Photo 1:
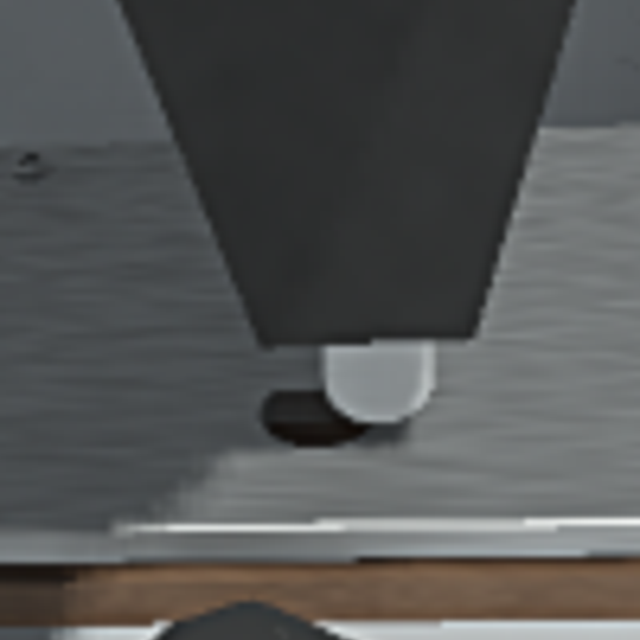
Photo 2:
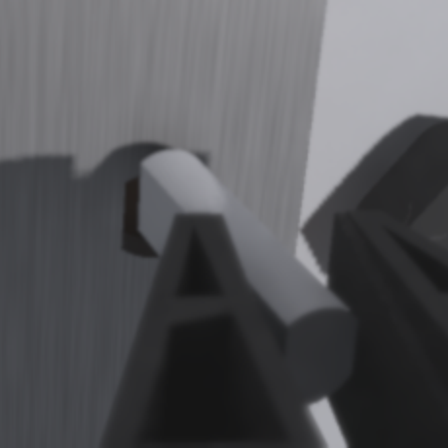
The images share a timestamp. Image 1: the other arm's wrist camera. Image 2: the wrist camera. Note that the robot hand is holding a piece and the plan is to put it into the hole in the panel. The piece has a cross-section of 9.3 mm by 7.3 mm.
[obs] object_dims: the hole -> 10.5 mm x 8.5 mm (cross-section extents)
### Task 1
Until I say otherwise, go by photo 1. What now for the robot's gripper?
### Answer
Swing the piece's back end 18° away from the viewer, pivoting on its leading end. Move the piece 5 mm to the left. Then push it straight in.
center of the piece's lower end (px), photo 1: (378, 378)
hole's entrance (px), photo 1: (318, 411)
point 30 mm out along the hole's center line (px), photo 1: (301, 116)
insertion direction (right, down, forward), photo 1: [0.08, 0.78, 0.62]
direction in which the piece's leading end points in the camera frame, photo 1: [0.08, 0.55, 0.83]
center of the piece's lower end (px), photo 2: (164, 191)
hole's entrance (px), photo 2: (153, 216)
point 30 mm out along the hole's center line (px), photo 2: (214, 445)
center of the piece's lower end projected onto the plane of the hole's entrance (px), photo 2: (158, 171)
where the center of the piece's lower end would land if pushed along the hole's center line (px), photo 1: (379, 411)
